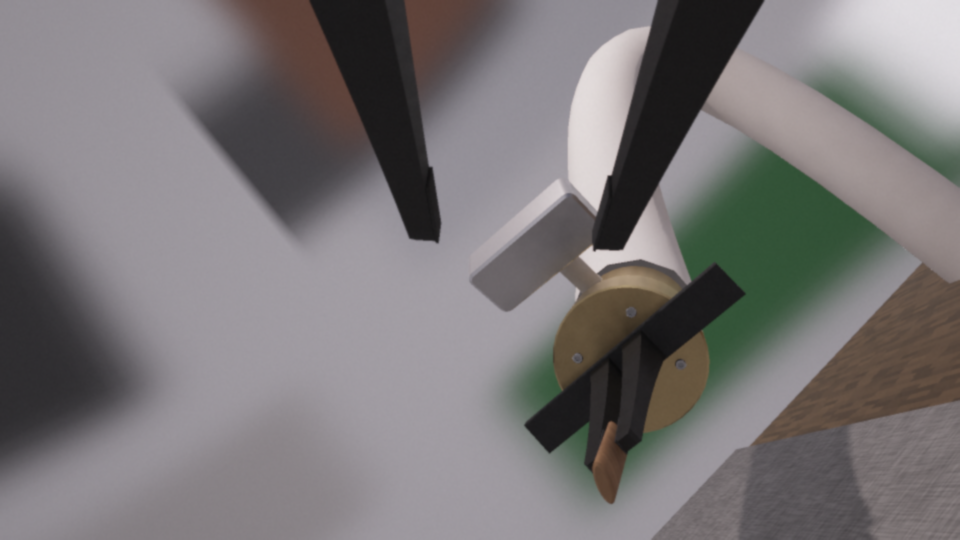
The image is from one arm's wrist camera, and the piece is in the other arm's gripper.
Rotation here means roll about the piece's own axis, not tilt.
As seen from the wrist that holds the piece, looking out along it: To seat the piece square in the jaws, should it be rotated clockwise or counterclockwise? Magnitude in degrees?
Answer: Clockwise, 23.0°
